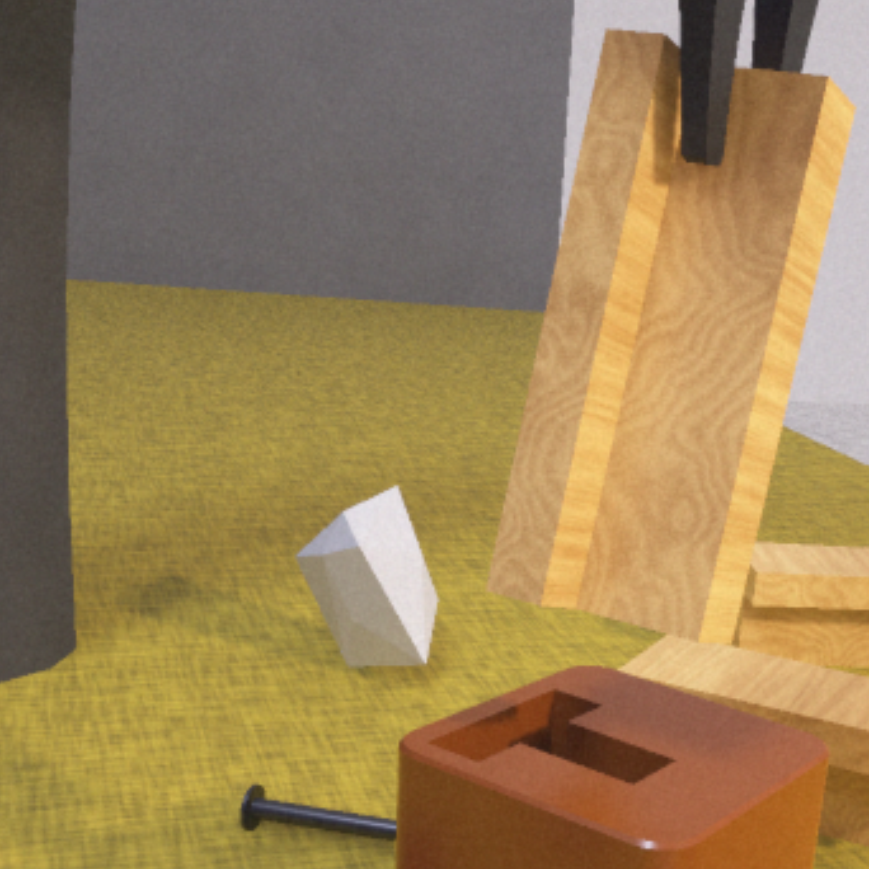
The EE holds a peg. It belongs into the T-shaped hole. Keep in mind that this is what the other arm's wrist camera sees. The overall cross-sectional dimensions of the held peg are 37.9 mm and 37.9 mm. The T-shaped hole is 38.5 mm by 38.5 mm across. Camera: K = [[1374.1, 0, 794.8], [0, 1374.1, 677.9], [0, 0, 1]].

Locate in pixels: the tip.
(626, 619)
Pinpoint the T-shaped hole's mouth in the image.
(572, 742)
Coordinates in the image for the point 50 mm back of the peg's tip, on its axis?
(685, 355)
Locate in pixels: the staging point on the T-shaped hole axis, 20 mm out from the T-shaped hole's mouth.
(579, 644)
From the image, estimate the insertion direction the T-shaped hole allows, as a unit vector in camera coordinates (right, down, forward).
[-0.13, 0.93, 0.35]
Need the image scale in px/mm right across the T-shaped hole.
5.3
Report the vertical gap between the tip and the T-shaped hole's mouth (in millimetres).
25.3 mm
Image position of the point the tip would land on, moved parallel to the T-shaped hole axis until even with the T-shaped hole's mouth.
(616, 741)
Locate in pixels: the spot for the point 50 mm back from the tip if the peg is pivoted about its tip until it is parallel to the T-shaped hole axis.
(650, 350)
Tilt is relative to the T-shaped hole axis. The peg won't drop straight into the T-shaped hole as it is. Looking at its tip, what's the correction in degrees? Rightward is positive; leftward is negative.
+8°
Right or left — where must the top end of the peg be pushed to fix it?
It must be pushed to the left.
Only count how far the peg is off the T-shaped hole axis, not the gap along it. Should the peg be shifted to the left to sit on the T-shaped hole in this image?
Yes
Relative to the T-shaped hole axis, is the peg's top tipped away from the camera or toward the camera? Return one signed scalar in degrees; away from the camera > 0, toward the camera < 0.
14
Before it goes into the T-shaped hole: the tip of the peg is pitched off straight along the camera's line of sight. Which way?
Toward the lens
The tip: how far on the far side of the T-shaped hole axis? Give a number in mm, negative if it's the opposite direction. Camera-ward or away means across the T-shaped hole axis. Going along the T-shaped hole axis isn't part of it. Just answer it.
1.7
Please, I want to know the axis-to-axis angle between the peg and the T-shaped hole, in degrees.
16°
